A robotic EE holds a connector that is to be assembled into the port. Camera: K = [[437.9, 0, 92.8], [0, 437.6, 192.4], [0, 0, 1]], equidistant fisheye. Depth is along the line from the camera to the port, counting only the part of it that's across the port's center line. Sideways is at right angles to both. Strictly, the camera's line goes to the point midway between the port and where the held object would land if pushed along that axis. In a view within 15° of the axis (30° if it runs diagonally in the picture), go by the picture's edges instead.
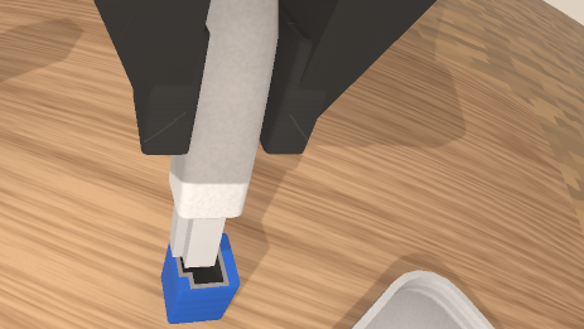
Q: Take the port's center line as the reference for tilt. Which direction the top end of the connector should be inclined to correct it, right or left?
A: It should be inclined to the right.

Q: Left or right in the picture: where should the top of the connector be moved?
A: Right

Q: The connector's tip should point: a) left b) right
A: a

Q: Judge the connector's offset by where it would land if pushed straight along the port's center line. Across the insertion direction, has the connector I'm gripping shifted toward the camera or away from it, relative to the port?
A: It has shifted toward the camera.

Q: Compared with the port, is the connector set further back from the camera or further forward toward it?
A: Further forward

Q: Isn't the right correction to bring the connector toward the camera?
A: No

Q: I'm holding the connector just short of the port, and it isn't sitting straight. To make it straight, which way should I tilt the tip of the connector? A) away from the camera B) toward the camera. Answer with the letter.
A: A

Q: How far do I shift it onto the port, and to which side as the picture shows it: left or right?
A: 3.2 mm to the right

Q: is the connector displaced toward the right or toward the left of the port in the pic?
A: toward the left
